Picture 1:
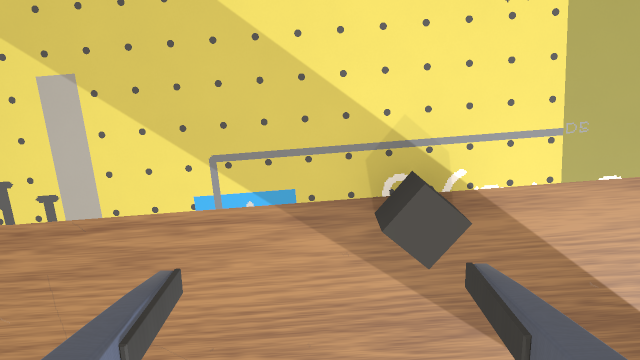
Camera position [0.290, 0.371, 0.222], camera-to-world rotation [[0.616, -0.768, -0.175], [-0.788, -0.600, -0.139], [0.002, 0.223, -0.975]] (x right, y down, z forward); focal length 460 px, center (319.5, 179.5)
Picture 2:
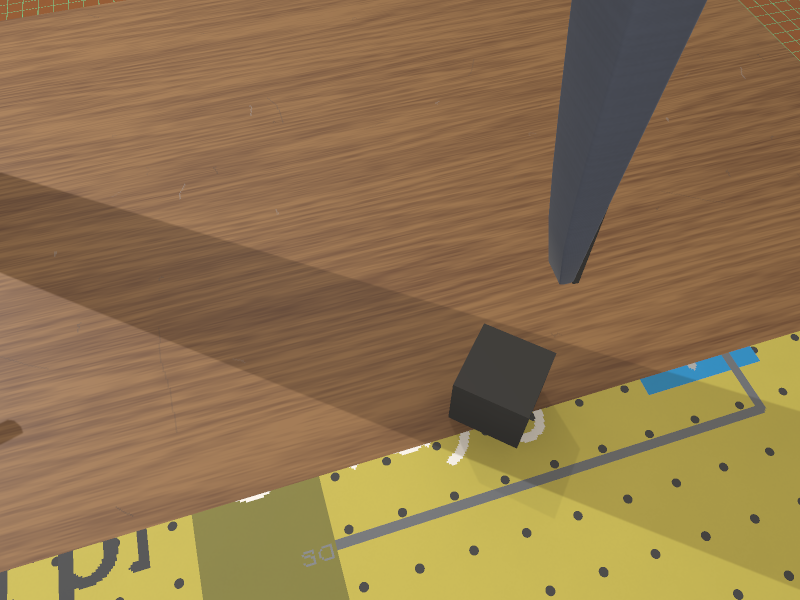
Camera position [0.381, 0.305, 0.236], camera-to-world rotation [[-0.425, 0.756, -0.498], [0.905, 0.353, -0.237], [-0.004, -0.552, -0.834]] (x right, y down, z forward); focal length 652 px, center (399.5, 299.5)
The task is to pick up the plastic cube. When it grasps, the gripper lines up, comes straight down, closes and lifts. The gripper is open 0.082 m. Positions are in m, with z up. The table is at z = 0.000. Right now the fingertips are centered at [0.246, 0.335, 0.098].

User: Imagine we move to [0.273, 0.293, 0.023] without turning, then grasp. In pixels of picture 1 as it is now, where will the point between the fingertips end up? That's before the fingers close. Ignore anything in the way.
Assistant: [431, 216]

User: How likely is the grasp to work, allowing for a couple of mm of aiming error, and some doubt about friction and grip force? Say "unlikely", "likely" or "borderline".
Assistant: likely

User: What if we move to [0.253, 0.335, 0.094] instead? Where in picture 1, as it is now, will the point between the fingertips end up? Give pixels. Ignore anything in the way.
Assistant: [337, 255]

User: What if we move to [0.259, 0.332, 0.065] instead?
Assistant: [349, 215]

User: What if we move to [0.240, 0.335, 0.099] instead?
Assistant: [310, 293]
